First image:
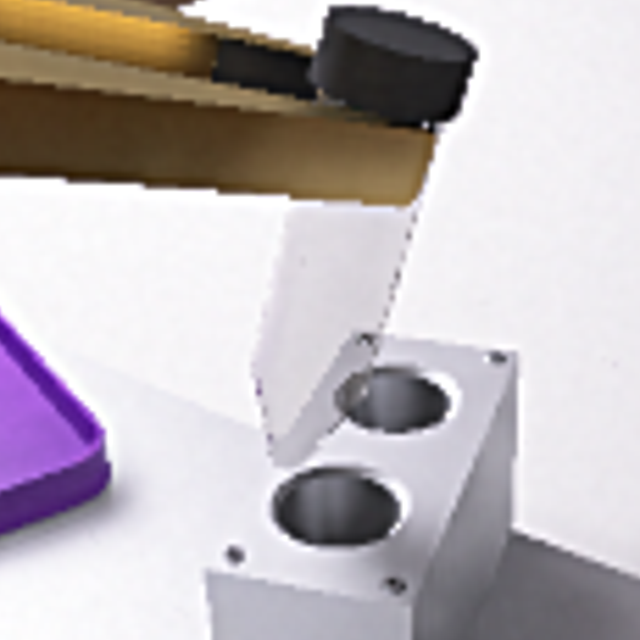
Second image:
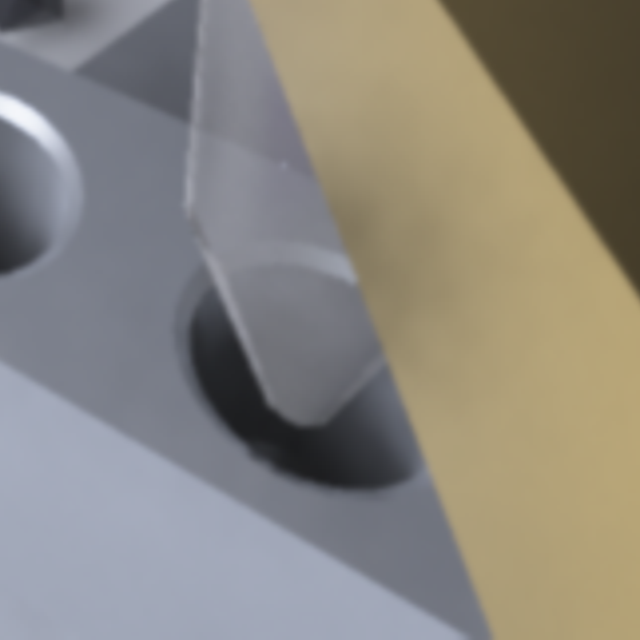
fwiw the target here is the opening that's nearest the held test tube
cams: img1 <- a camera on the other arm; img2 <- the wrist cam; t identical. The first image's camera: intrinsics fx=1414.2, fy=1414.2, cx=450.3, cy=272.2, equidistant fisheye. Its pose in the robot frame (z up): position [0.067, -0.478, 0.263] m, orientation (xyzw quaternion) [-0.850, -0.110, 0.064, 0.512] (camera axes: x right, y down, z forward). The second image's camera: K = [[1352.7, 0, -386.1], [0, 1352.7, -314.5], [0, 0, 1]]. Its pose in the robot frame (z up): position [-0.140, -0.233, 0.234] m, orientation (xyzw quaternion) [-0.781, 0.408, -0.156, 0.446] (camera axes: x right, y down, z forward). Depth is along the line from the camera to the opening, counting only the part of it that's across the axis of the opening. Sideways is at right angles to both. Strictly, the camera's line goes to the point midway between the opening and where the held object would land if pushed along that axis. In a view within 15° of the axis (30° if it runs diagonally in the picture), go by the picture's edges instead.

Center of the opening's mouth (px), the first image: (339,504)
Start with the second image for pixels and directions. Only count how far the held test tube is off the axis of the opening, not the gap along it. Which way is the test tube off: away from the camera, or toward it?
toward
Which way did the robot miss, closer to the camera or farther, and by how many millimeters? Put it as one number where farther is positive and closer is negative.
-12.6 mm
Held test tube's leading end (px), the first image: (286,462)
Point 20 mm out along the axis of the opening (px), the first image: (335,435)
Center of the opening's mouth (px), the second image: (316,360)
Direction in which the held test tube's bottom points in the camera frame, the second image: [0.07, 0.95, 0.31]
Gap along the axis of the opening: 9.9 mm
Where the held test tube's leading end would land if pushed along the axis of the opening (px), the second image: (285,445)
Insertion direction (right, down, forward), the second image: [0.12, 0.82, 0.55]
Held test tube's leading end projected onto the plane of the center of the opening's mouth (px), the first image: (288,496)
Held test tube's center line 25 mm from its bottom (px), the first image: (310,372)
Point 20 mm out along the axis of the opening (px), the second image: (344,267)
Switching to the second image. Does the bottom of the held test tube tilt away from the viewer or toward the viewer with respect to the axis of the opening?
Toward
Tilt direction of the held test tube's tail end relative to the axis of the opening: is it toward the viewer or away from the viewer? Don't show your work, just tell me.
Away
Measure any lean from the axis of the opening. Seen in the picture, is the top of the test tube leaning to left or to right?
left
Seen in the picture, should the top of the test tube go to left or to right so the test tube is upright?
right
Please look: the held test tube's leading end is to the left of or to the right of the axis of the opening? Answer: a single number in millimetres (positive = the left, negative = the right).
0.5
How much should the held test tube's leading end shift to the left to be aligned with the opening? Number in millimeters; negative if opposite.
-0.5
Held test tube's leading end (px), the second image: (298,401)
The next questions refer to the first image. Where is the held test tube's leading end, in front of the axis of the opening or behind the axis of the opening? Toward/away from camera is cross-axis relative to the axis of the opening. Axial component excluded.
Behind
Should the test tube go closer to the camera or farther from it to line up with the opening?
Closer
